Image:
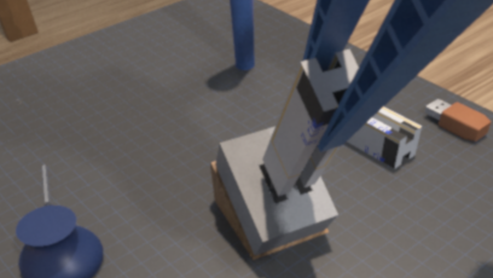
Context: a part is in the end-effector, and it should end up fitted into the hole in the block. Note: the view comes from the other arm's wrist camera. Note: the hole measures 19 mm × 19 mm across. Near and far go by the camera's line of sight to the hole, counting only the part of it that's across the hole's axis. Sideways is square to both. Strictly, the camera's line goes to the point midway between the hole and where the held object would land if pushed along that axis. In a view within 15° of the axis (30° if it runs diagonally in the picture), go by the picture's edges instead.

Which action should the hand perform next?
It's lined up and straight, so guide it straight in.
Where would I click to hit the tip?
[288, 171]
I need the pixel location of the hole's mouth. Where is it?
[286, 178]
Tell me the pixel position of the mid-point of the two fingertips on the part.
[318, 120]
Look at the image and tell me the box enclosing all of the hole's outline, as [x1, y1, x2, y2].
[260, 155, 311, 201]
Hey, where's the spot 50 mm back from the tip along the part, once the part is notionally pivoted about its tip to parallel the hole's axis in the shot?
[322, 107]
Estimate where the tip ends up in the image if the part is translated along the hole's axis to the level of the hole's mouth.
[285, 178]
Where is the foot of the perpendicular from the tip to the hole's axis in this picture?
[289, 171]
